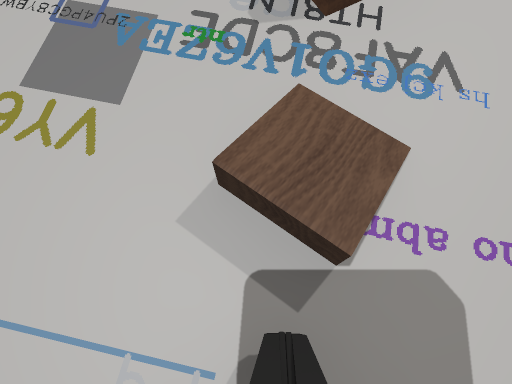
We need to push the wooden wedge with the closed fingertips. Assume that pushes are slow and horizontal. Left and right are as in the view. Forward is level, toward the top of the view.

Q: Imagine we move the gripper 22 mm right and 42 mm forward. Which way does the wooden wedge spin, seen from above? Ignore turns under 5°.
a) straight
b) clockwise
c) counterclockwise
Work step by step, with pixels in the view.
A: The push goes from [283, 342] to [336, 223].
In the view, it goes mostly up.
The center of mass is at [307, 173].
The push's line passes right of the center of mass.
Pushing up, right of the center of mass, turns it counterclockwise.
Answer: c
